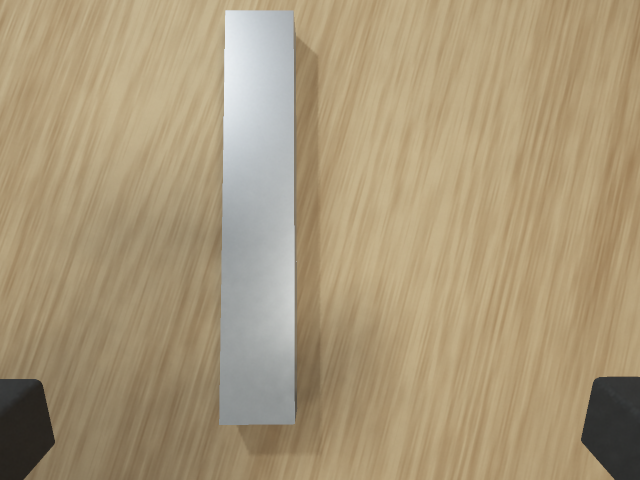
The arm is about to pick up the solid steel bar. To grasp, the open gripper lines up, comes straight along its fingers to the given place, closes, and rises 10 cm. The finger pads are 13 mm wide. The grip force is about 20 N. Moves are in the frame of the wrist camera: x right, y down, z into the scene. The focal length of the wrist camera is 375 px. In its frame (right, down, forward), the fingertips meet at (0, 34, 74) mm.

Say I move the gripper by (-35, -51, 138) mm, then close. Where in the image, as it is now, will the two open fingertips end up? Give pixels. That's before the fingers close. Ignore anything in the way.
(164, 208) and (350, 208)

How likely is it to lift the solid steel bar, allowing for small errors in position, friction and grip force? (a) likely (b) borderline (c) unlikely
a
